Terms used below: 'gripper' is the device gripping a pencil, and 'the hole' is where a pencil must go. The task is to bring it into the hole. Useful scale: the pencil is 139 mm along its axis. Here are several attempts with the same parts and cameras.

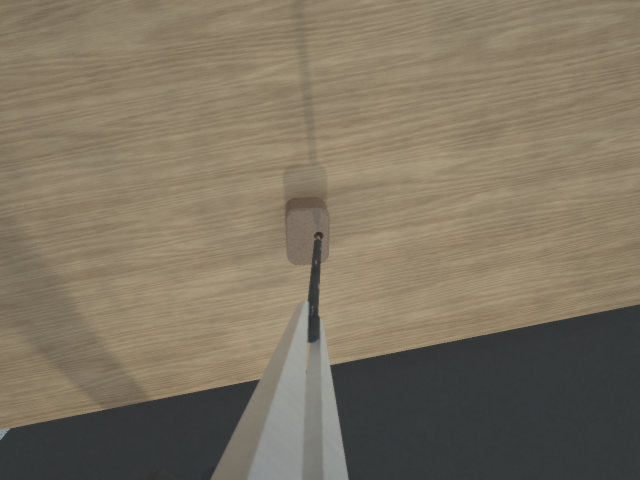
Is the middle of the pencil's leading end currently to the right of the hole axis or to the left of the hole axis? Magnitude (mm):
0 mm

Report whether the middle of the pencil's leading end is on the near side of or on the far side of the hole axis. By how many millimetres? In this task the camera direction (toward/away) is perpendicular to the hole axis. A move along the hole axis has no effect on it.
1 mm to the near side

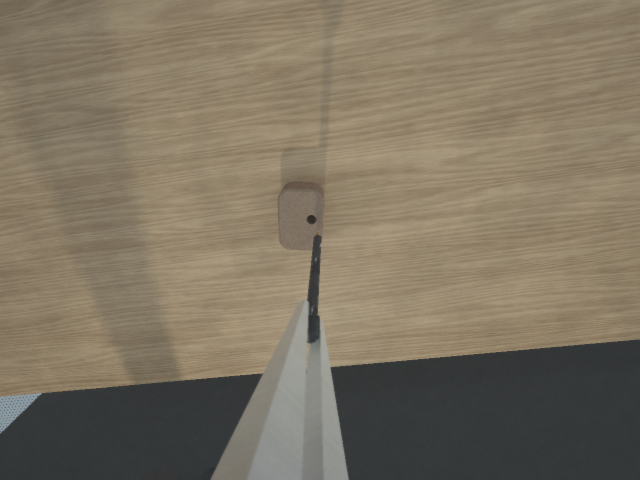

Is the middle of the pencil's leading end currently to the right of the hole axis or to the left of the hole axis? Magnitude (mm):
8 mm right

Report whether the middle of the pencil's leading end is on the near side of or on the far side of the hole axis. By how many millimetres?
10 mm to the far side

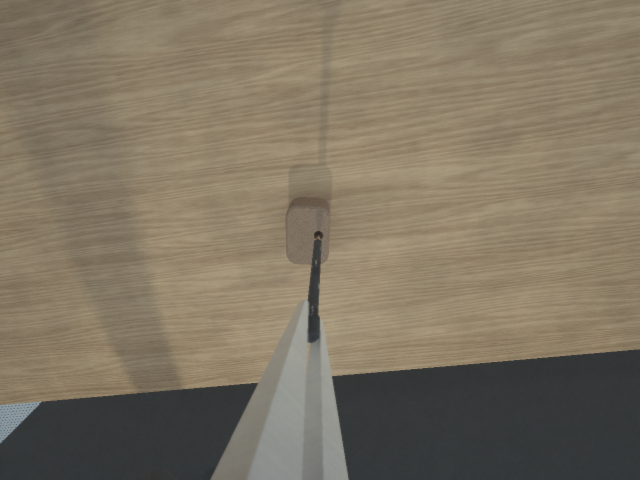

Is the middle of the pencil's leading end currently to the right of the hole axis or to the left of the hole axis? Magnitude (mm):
0 mm

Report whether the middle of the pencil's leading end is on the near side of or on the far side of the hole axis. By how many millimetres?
0 mm

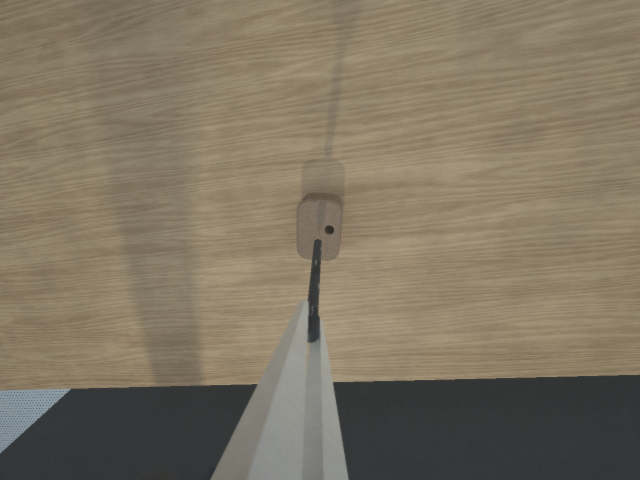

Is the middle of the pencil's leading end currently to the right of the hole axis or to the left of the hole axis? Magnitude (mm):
8 mm left

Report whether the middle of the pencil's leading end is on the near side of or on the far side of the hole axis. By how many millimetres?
8 mm to the far side

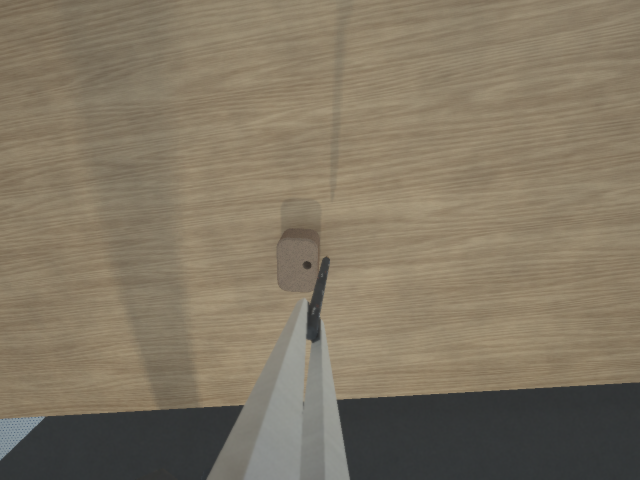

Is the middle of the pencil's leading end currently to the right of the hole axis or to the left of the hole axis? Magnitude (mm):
18 mm right

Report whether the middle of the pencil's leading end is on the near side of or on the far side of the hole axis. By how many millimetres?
18 mm to the near side
